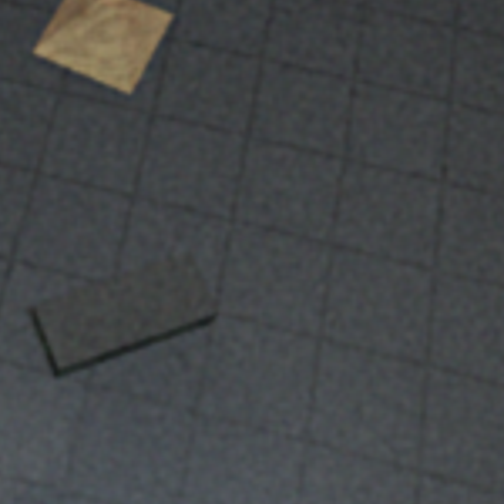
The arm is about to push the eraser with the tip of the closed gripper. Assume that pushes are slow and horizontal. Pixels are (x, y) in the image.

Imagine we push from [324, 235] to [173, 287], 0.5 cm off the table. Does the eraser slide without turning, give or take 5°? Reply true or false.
true
